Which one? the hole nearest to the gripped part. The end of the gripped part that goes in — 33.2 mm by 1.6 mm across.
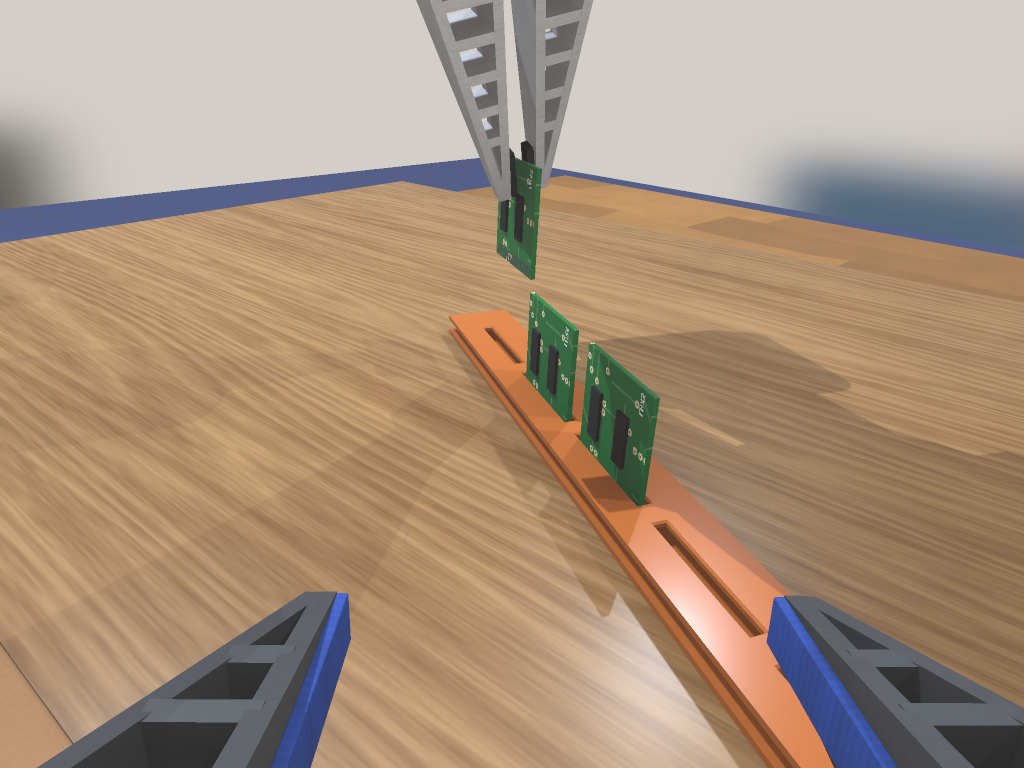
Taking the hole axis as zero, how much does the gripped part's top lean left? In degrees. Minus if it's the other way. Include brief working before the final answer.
Lower end at (514, 265)
30 mm back along its center line: (519, 174)
If it were straight, that would be at (517, 174)
The difference has a component of 1.2 px right
At about 3.1 px/mm, that's 1.2 / 3.1 = 0.4 mm
Its top leans asin(0.4 / 30) = 1° that way, so its lower end points left
=> -1

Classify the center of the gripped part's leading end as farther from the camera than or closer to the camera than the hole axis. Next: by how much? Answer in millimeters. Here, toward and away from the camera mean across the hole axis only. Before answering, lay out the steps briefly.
Lower end at (514, 265), hole at (502, 343)
Gap along the axis ≈ 32.2 mm
Pushed straight in, it lands at (511, 351)
Its miss has a component of 7.7 px closer to the camera
Scale that way ≈ 1.08 px/mm
Offset = 7.7 / 1.08 = 7.1 mm
=> Closer, 7.1 mm

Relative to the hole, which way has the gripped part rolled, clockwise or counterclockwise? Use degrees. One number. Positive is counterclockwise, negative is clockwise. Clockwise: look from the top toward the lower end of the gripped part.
0
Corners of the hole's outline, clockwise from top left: (483, 327), (492, 326), (524, 362), (514, 363)
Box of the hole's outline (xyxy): [483, 326, 524, 363]
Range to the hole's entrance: 25.0 cm
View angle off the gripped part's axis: 74 deg
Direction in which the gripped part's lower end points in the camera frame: [-0.05, 0.90, 0.43]
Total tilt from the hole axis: 1 deg
